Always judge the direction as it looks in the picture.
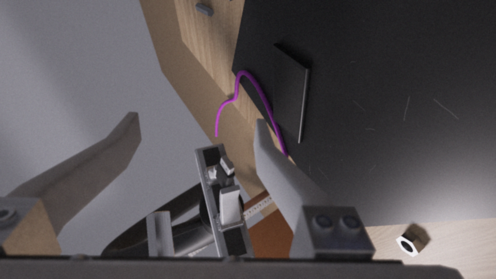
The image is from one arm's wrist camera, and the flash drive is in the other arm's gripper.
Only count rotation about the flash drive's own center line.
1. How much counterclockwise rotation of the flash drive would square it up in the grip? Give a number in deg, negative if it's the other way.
-17
